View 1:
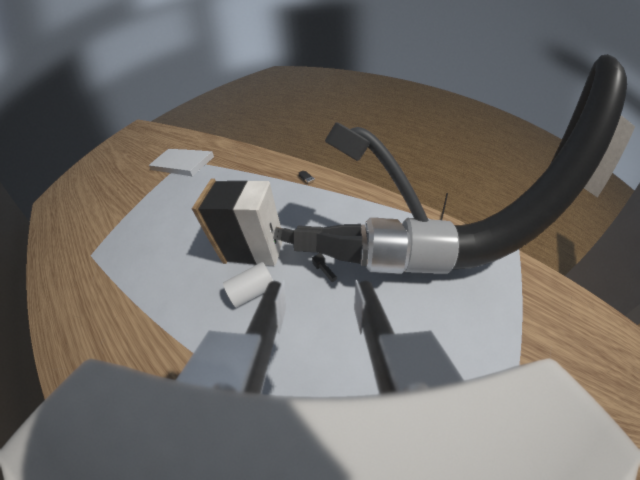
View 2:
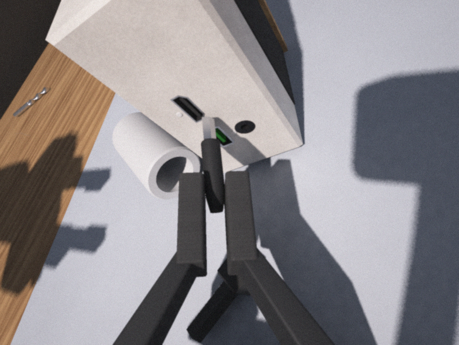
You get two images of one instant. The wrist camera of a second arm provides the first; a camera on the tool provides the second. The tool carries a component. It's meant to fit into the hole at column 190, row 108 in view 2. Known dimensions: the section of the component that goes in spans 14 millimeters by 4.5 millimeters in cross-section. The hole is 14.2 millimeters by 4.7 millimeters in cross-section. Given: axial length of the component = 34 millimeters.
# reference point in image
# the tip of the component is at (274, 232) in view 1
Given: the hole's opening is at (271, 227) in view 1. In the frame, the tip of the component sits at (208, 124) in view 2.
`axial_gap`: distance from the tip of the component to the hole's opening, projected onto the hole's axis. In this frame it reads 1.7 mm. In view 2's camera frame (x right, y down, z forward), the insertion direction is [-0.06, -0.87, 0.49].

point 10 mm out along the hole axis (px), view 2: (189, 130)
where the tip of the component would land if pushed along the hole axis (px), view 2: (208, 121)
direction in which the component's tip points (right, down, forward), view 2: [-0.11, -0.95, 0.28]
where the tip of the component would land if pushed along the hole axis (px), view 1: (273, 232)
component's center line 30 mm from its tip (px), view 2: (215, 200)

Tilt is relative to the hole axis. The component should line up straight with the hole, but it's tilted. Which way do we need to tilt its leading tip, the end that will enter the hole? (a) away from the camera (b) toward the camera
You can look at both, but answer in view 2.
a

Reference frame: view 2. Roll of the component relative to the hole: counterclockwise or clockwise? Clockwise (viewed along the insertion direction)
clockwise
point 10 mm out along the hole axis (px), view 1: (280, 227)

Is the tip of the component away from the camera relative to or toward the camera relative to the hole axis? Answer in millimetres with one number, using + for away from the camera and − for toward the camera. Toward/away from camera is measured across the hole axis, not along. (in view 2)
6.9

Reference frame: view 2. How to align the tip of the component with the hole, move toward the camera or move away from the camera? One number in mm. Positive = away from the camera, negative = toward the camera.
-6.9
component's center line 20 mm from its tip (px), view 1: (291, 236)

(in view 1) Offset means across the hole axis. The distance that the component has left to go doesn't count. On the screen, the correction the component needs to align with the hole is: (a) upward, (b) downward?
(a) upward

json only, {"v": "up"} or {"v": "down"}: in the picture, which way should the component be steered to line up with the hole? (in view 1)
{"v": "up"}

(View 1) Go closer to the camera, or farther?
Closer.
